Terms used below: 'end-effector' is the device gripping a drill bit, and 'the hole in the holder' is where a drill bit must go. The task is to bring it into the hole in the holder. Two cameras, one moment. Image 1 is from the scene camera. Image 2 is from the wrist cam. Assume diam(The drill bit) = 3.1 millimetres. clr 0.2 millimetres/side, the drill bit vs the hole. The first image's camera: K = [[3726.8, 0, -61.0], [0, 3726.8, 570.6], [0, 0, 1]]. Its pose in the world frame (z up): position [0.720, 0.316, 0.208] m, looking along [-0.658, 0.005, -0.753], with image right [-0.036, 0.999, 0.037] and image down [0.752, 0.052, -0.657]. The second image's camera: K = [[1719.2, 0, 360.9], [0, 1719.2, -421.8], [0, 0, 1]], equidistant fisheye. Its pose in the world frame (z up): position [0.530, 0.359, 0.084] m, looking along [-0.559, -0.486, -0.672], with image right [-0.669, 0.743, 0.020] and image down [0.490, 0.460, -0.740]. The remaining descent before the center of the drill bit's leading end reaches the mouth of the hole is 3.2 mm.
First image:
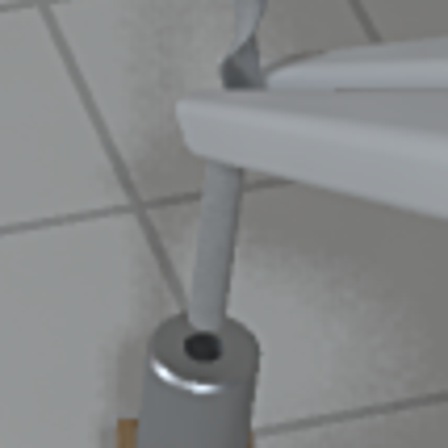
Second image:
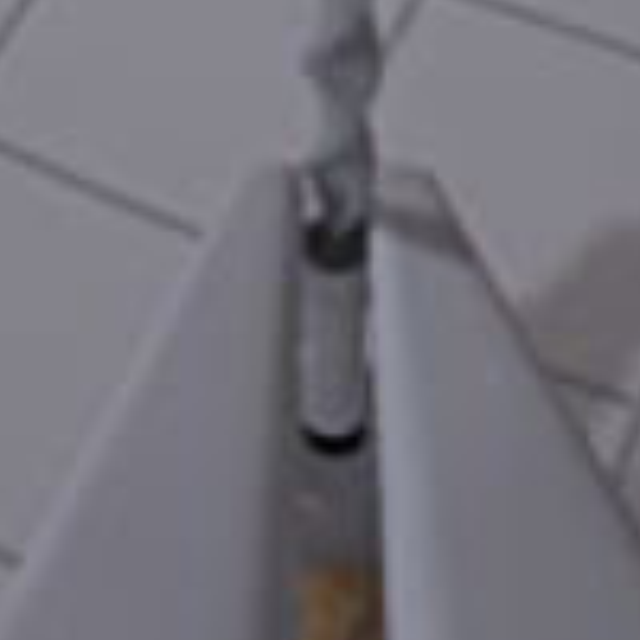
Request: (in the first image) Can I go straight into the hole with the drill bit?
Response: Yes. It's lined up and straight, so push it straight in.

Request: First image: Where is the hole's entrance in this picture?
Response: x=204, y=347

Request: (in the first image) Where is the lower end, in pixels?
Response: x=206, y=320

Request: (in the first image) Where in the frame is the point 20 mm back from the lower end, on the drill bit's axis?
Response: x=230, y=136

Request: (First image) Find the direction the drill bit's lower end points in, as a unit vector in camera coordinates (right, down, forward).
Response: [-0.04, 0.66, 0.75]

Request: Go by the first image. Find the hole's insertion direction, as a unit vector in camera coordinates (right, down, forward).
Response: [-0.04, 0.66, 0.75]

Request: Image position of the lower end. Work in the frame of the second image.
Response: x=332, y=411

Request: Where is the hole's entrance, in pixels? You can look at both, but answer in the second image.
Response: x=335, y=430

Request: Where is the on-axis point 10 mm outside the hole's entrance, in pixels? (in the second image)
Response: x=336, y=366

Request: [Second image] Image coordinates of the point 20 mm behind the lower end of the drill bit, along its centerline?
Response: x=335, y=256

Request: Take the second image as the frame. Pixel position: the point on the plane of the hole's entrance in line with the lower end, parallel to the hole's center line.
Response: x=332, y=430

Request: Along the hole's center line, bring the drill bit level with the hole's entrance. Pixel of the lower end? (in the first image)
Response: x=202, y=348

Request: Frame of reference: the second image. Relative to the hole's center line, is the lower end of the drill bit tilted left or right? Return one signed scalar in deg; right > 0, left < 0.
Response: 0.0
